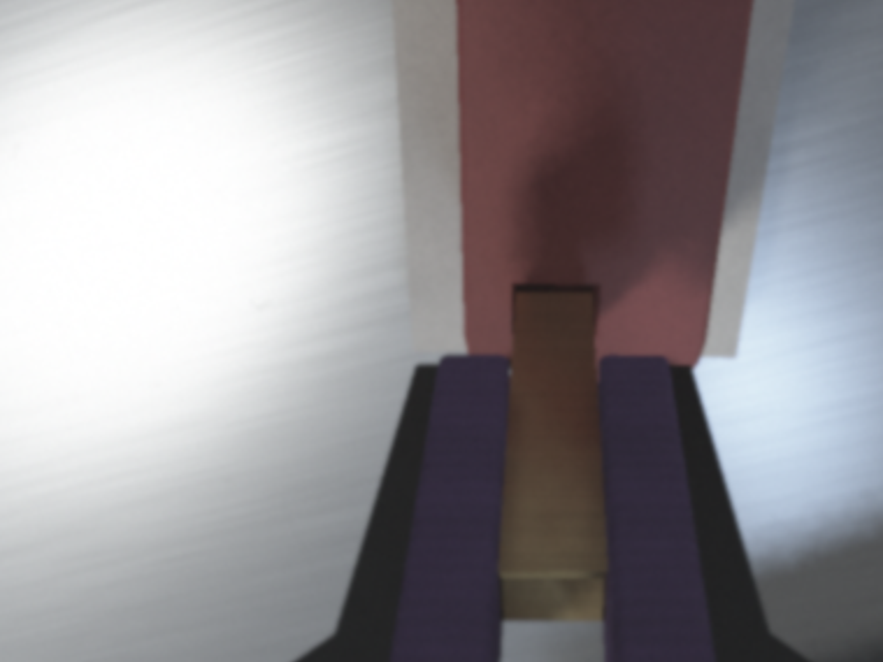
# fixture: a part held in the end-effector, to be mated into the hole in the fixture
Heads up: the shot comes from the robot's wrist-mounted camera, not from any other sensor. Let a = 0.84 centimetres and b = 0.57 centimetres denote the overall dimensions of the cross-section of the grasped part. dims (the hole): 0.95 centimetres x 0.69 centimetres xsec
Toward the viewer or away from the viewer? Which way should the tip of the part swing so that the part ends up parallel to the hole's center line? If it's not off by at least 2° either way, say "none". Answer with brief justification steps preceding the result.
If it were straight, the part would be seen about 37° from end-on
It's seen about 36° from end-on
Its rear end leans 37 - 36 = 1° toward the viewer, so its tip points away from the viewer
Answer: none

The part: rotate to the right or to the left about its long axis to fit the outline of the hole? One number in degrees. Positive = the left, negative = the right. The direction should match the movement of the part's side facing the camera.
-2

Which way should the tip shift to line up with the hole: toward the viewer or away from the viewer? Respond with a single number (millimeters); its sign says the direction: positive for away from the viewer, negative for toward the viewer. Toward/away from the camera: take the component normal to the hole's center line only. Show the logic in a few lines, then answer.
Tip at (554, 311), hole at (555, 310)
Gap along the axis ≈ 1.2 mm
Pushed straight in, it lands at (554, 305)
Its miss has a component of 5.0 px toward the viewer
Scale that way ≈ 7.19 px/mm
Offset = 5.0 / 7.19 = 0.7 mm
Answer: 0.7

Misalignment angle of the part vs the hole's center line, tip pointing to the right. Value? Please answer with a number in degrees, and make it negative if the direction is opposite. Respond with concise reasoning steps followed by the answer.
Tip at (554, 311)
30 mm back along its center line: (553, 524)
If it were straight, that would be at (553, 526)
The difference has a component of 0.1 px to the right
At about 11.88 px/mm, that's 0.1 / 11.88 = 0.0 mm
Its rear end leans asin(0.0 / 30) = 0° that way
Answer: 0

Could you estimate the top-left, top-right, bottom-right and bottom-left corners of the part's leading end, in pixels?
(515, 290), (592, 290), (591, 332), (516, 332)

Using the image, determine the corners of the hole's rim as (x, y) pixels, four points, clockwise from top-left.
(513, 284), (599, 286), (596, 335), (512, 333)

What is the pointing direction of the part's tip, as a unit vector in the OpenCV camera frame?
[-0.01, -0.50, 0.86]

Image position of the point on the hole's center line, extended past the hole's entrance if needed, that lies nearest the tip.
(555, 316)

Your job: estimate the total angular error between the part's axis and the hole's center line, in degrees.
0

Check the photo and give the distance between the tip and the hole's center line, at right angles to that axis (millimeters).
0.7
